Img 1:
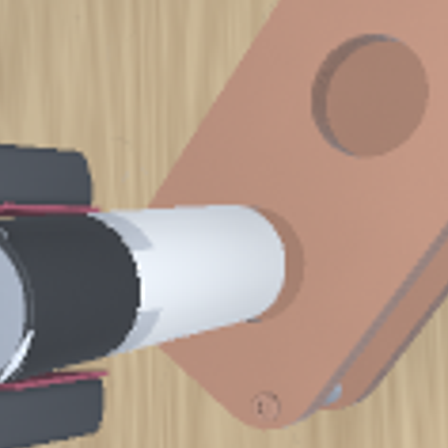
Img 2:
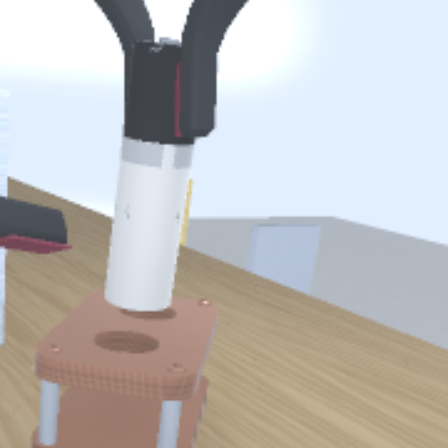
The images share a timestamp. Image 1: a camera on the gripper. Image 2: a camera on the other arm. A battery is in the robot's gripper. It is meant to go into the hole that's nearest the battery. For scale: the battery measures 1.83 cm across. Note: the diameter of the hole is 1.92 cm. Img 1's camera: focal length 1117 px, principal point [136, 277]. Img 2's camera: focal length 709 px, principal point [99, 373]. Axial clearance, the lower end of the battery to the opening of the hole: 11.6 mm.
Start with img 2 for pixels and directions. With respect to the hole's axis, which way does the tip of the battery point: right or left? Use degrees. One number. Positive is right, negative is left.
-1.9

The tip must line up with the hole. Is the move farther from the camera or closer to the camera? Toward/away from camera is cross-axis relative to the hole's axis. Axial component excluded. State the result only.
closer

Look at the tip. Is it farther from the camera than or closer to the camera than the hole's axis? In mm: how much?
1 mm farther

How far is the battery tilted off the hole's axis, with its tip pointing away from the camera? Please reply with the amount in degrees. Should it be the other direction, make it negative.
3.0

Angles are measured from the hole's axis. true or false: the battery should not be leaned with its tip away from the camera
true

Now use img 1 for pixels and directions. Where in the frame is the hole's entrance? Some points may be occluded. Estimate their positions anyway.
[251, 264]

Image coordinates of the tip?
[232, 263]

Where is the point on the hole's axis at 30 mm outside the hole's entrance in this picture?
[159, 266]

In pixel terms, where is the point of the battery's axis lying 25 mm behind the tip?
[151, 276]

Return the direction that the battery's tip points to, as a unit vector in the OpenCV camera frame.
[0.52, -0.08, 0.85]

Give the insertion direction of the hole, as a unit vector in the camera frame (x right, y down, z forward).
[0.52, -0.02, 0.85]

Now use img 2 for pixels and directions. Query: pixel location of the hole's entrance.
[126, 341]

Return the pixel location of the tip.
[137, 300]

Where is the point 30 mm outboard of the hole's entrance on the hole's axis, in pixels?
[135, 235]

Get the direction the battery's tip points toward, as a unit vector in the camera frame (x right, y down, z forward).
[-0.10, 0.90, 0.41]

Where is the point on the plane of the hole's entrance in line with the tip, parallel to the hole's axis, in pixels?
[133, 340]

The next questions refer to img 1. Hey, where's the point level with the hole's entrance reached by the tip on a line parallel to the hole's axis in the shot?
[264, 262]
